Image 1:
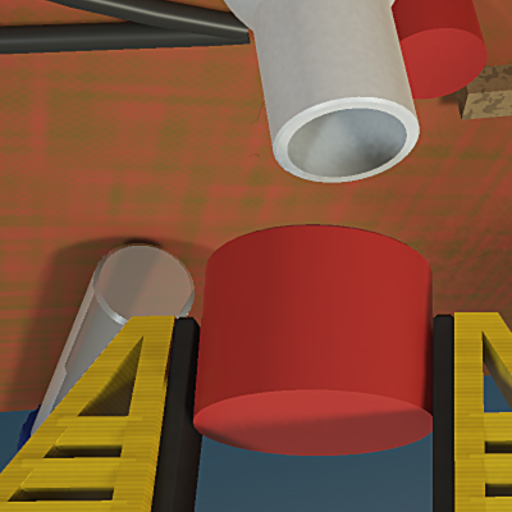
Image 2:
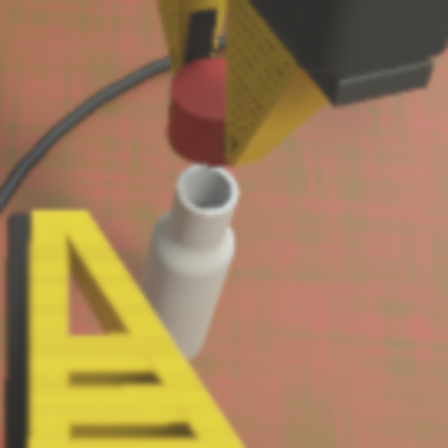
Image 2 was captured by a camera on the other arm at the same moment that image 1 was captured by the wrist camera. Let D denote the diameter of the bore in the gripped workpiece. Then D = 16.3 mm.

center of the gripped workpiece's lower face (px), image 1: (320, 274)
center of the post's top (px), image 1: (347, 144)
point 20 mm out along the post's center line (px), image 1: (384, 326)
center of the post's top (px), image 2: (207, 188)
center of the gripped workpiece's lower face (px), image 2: (211, 137)
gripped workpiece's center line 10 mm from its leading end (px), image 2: (215, 104)
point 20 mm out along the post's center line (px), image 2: (221, 137)
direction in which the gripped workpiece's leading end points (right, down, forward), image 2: [0.00, 0.71, 0.71]
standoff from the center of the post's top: 13.9 mm
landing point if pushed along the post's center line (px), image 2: (202, 172)
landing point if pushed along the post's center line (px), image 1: (298, 149)

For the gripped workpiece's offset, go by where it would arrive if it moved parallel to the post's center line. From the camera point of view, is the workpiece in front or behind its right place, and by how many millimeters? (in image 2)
Behind, 4.3 mm

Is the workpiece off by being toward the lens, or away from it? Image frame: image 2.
Away from the lens, 4.3 mm.

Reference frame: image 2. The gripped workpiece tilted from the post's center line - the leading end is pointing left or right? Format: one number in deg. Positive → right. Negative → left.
+6.2

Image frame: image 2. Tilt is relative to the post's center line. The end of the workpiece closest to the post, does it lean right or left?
It leans right.

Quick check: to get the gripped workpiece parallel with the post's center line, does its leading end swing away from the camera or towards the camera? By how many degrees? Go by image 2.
away, 8.5 deg

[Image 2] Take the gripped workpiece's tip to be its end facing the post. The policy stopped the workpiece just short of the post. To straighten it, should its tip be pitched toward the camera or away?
Its tip should be pitched away from the camera.
